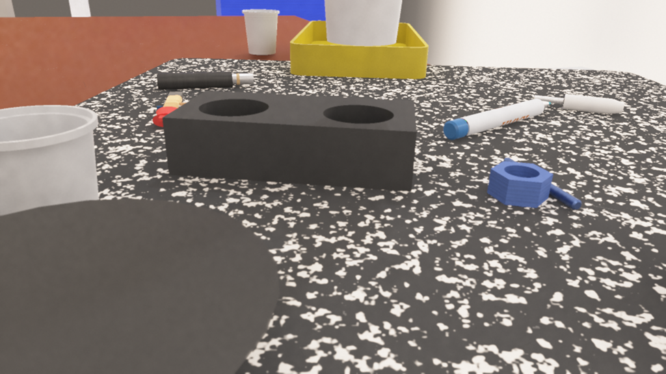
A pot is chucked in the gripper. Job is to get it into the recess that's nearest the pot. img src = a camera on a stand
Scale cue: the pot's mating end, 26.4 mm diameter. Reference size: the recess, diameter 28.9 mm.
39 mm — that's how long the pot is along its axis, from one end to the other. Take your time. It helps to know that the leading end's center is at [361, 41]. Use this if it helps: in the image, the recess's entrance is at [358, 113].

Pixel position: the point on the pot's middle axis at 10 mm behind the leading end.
[362, 13]
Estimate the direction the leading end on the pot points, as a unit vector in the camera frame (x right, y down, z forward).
[-0.02, 0.92, 0.40]
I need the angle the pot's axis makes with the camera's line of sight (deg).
83°
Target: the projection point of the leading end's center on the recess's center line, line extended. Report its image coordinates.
[361, 41]
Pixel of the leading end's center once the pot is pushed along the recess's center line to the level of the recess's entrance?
[358, 113]
